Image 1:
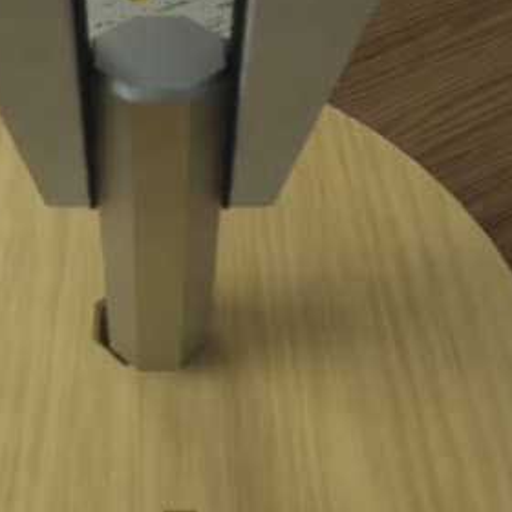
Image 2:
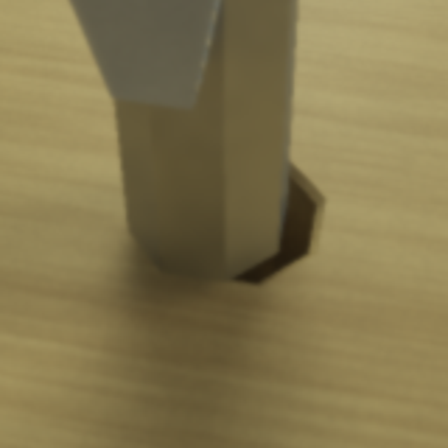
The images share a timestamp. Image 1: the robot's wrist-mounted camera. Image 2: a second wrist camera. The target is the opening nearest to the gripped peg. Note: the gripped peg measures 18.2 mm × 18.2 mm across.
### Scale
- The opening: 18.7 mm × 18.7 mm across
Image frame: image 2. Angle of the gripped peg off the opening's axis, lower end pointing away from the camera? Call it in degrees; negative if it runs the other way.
0

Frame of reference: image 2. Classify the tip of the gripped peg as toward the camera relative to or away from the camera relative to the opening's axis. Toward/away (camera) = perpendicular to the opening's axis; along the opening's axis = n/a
Toward

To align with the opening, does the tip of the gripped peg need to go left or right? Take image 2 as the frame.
Right

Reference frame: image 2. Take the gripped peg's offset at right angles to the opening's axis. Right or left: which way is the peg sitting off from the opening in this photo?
left
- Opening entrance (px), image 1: (147, 321)
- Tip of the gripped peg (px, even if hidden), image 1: (159, 333)
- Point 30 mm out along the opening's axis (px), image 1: (145, 205)
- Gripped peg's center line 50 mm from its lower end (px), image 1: (159, 117)
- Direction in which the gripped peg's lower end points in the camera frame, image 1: [0.00, 0.62, 0.79]
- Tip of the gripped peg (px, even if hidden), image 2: (208, 221)
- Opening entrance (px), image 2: (238, 212)
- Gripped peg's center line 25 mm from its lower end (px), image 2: (204, 76)
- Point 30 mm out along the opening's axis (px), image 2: (244, 33)
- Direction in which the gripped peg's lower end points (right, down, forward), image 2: [0.03, 0.64, 0.77]
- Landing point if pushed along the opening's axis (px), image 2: (208, 223)
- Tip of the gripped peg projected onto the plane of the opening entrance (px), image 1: (159, 334)

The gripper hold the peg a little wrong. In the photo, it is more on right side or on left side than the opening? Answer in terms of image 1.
Right side
